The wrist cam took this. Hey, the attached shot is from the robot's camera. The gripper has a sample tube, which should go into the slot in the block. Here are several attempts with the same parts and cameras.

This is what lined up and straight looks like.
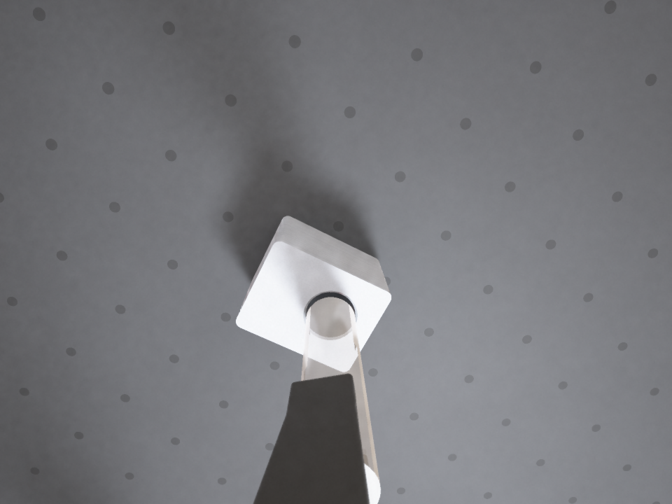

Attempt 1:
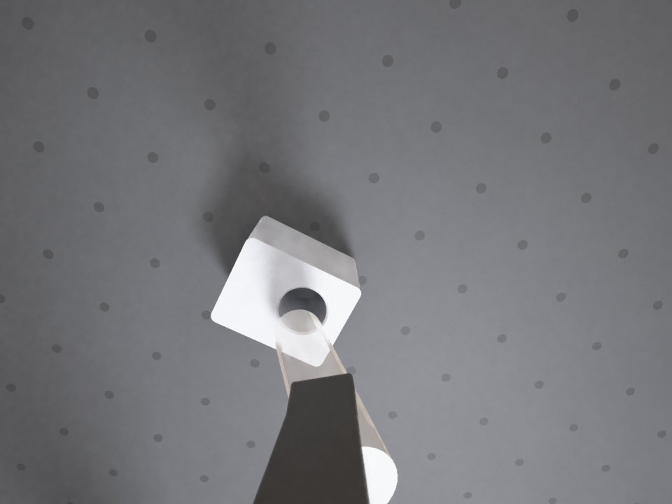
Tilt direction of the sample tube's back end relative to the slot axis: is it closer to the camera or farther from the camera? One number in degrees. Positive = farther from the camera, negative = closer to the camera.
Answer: -5

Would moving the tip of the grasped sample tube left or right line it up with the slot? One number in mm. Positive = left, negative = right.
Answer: -1.1

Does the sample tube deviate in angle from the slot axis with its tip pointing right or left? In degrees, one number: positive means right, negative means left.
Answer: -12

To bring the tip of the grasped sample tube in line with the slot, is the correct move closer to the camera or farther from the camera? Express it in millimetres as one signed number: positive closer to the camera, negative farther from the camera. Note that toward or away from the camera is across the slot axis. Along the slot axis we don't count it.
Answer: 6.5

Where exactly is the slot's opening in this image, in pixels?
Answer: (302, 311)

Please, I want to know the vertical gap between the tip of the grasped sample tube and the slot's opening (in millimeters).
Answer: 14.4 mm

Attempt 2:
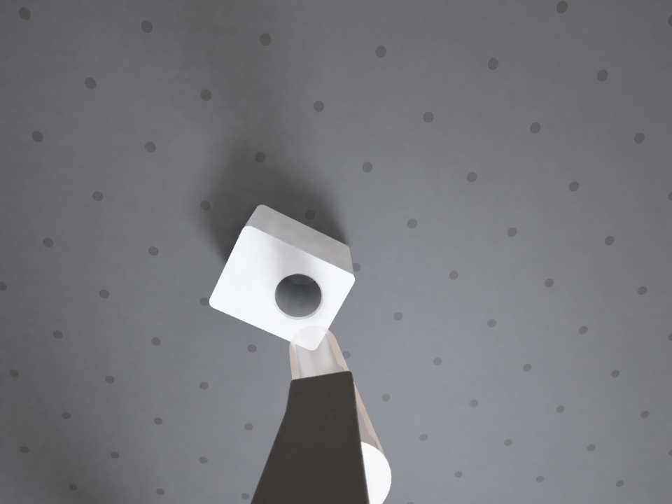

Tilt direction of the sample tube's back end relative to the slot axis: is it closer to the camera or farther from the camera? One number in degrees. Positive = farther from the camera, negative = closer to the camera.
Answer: -10

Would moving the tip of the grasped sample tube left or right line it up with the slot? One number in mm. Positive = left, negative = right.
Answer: 11.4

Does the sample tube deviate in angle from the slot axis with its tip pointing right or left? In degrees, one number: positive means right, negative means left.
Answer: -6

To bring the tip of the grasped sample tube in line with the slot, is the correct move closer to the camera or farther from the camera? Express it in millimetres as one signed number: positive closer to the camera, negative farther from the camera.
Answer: 19.9

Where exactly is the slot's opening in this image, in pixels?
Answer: (298, 296)

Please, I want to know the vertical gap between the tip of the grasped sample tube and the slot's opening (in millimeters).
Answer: 25.0 mm

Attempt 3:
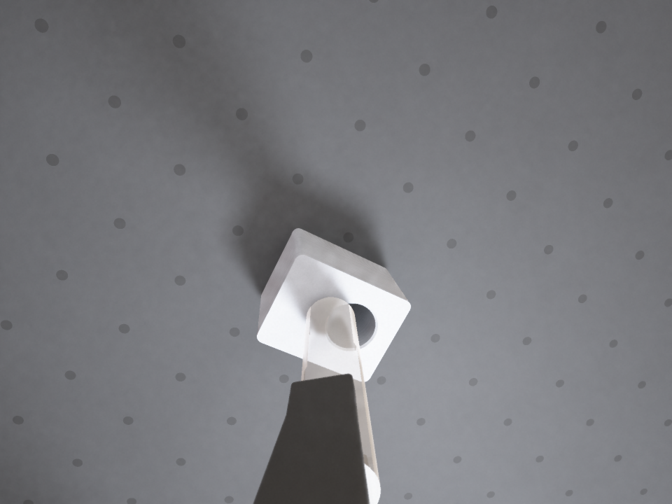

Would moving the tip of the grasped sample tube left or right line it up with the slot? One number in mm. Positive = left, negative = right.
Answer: -10.1

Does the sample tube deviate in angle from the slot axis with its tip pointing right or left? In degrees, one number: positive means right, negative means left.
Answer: 5

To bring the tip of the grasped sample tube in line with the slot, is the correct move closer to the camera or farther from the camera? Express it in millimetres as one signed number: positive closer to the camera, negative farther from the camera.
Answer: -9.9

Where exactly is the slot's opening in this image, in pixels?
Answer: (351, 327)

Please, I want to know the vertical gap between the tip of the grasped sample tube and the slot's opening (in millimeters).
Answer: 2.4 mm

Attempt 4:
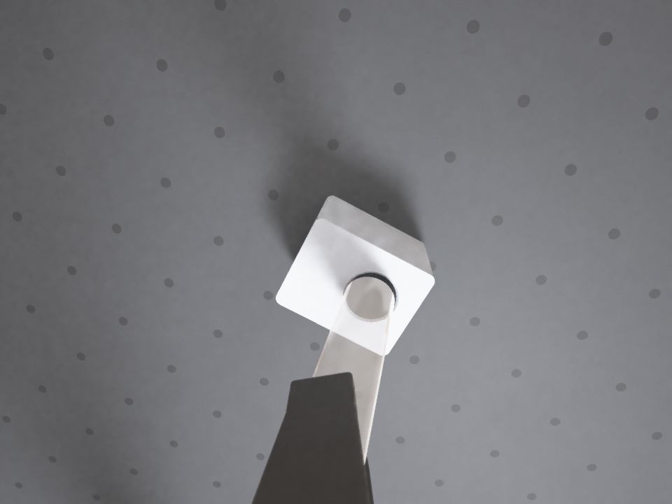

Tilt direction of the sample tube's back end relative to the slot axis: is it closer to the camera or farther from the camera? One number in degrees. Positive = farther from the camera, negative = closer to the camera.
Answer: 7

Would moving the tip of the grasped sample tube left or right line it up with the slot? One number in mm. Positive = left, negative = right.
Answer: -0.7

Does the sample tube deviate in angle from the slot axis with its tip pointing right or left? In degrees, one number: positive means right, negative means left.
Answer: 7

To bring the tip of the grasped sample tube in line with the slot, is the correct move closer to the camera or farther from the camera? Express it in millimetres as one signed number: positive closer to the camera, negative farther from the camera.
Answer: -1.9

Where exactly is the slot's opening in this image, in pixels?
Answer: (370, 297)

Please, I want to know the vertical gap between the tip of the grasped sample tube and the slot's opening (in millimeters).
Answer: 4.9 mm

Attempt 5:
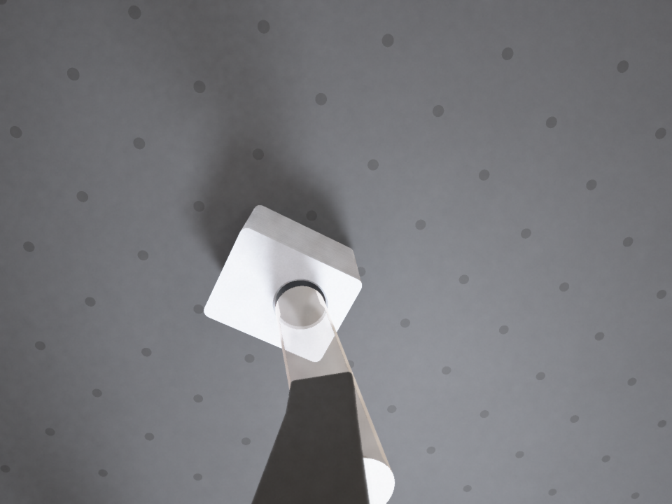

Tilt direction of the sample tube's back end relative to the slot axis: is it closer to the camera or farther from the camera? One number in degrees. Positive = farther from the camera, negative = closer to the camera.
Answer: 3

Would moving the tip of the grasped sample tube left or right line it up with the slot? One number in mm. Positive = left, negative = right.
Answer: -0.1

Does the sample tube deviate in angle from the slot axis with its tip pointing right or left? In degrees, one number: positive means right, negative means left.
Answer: -10

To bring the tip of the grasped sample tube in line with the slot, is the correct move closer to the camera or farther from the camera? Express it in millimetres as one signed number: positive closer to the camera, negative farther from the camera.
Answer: 0.0

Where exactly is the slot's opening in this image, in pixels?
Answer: (300, 304)

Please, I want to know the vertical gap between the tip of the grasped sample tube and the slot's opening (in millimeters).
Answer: 3.9 mm

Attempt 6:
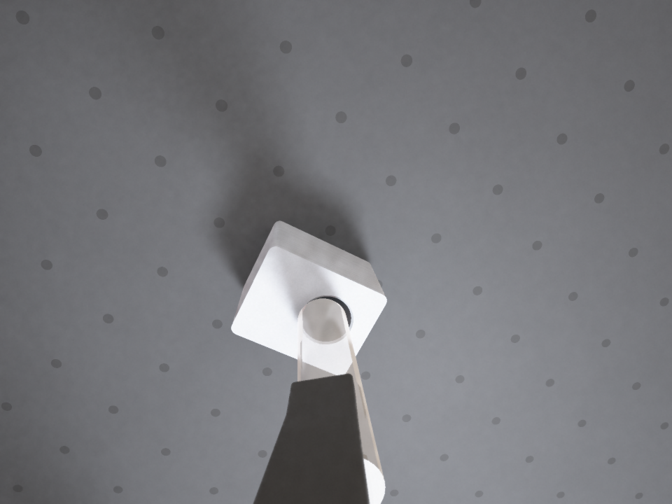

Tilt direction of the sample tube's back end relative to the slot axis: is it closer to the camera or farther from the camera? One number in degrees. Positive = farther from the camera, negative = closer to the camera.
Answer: 0

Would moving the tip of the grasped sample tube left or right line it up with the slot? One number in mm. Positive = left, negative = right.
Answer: -2.5

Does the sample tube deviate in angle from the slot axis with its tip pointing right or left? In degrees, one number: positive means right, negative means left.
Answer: 0

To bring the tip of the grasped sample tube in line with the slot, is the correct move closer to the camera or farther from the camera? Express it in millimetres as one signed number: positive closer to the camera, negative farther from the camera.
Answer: -1.9

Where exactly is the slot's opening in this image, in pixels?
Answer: (326, 320)

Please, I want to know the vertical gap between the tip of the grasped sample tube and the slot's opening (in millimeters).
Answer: 3.2 mm
